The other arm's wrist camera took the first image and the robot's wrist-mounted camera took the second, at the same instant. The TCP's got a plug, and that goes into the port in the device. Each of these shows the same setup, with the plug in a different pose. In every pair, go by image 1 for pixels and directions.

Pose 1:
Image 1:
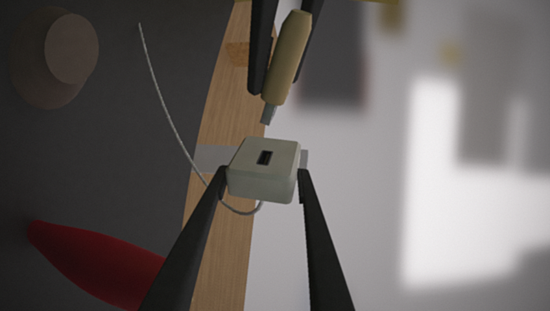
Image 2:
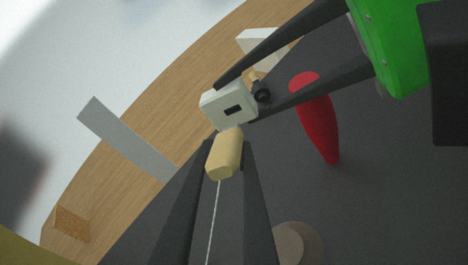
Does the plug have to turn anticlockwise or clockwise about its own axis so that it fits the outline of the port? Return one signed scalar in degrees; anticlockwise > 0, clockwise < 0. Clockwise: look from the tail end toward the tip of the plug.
1
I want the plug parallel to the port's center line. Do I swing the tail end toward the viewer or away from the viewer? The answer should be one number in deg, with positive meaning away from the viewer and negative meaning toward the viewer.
7
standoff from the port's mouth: 22.5 mm

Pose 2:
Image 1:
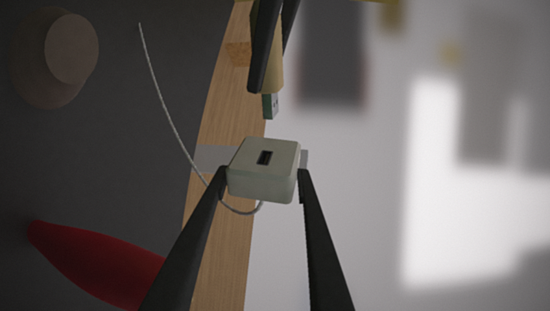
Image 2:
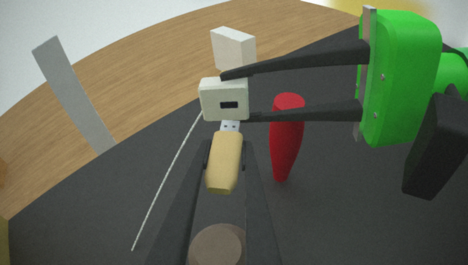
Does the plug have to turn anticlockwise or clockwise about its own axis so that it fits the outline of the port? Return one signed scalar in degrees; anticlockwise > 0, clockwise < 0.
2
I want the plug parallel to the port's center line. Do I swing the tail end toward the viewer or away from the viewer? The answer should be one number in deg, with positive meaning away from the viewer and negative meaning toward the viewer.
-6
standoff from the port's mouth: 25.0 mm

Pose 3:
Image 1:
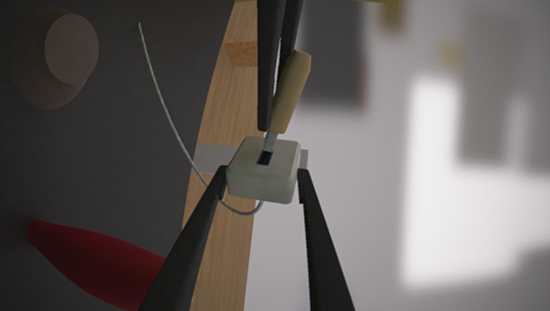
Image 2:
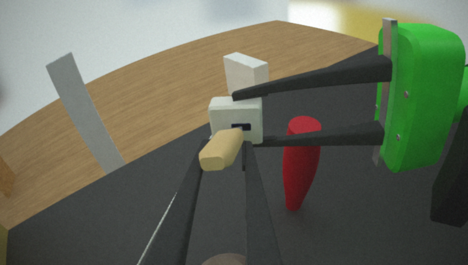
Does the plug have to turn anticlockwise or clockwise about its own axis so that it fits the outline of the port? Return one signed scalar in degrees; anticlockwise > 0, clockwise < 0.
-9
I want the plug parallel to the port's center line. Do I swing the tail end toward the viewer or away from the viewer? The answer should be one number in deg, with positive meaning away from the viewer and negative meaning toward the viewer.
-2
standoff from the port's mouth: 4.4 mm

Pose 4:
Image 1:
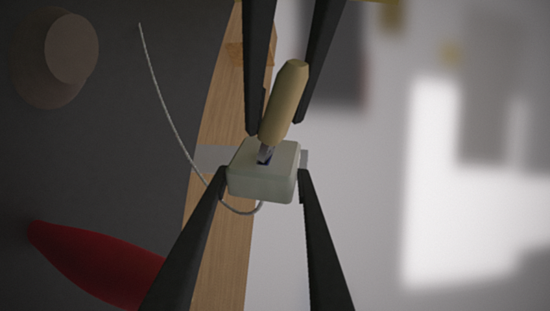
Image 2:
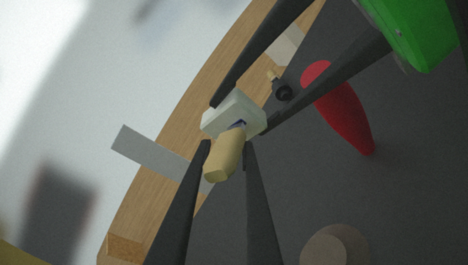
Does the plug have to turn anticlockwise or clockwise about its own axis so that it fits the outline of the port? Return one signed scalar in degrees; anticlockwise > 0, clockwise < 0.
14
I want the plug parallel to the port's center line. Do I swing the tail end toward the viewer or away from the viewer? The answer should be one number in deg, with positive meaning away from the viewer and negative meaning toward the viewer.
4
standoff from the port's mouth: 1.0 mm

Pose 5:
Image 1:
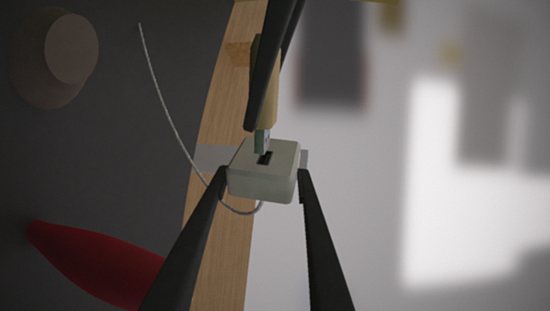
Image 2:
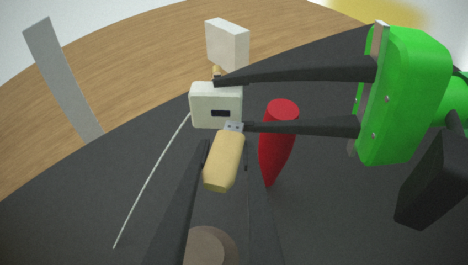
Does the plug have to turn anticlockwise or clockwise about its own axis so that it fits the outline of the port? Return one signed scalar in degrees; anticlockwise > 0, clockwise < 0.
0
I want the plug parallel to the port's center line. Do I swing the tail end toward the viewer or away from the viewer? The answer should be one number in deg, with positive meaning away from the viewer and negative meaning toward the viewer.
-10
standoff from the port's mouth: 11.3 mm
